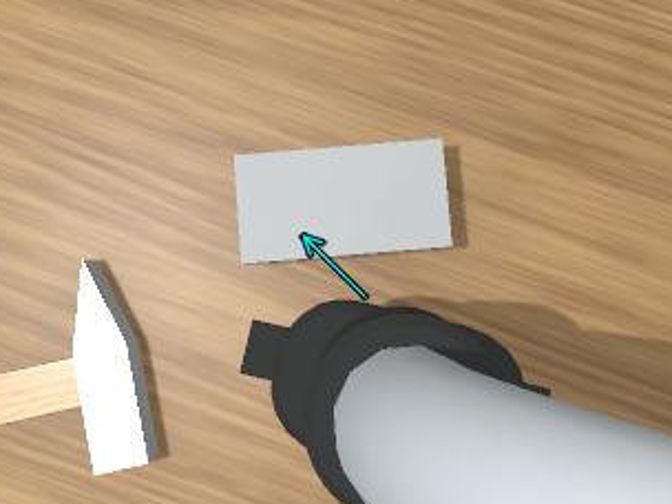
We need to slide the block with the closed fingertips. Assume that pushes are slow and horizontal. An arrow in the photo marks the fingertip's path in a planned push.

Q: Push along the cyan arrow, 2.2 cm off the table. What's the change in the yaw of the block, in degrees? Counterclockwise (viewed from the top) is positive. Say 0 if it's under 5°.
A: -20
